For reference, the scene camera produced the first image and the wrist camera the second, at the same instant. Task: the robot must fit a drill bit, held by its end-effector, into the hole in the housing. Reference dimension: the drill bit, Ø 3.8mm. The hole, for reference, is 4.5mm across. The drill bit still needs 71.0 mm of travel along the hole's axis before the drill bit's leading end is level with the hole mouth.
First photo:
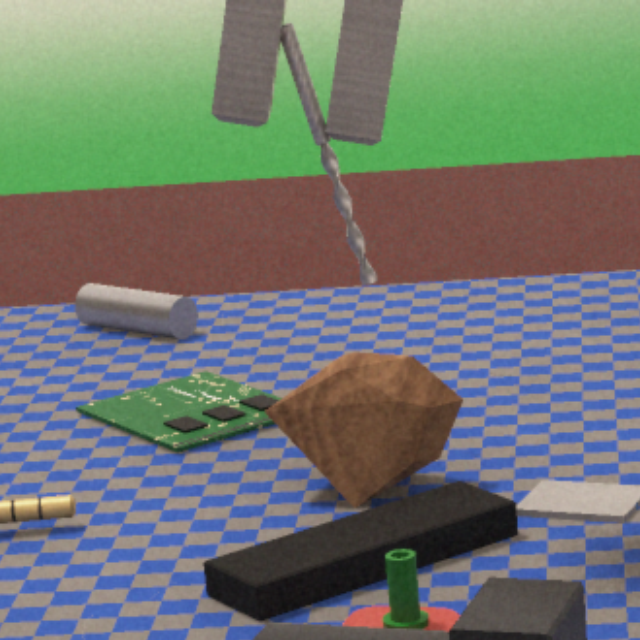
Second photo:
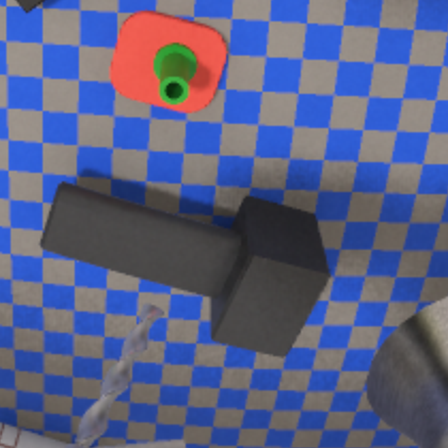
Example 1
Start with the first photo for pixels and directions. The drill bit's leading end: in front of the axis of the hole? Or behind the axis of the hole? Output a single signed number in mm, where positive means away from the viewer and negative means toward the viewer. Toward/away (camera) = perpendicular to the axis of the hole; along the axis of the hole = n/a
-9.5

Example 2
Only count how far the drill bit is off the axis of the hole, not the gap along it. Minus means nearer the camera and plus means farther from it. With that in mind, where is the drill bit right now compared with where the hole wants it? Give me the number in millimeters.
-9.5 mm

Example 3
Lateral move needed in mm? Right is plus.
1.8 mm

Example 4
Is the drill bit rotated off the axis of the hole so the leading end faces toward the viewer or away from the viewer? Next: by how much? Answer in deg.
toward, 2 degrees

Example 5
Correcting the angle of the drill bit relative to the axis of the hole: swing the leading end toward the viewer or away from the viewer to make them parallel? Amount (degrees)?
away, 2 degrees

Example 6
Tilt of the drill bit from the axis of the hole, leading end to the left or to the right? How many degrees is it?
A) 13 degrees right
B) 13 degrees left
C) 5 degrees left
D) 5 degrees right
A

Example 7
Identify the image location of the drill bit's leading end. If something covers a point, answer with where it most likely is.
(370,282)

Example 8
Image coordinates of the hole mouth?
(400,554)

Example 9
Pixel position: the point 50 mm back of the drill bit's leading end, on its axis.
(301,75)

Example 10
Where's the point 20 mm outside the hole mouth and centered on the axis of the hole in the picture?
(393,477)

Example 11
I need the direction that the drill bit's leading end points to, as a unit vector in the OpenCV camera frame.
[0.31, 0.90, 0.30]

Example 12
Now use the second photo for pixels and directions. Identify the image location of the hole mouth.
(173,90)

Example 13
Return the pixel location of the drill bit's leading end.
(153,309)

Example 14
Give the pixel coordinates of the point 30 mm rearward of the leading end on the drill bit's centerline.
(90,431)

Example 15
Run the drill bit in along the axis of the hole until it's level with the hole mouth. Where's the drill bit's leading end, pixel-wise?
(167,126)

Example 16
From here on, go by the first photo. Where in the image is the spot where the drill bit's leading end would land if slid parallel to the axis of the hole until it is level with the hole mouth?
(394,569)
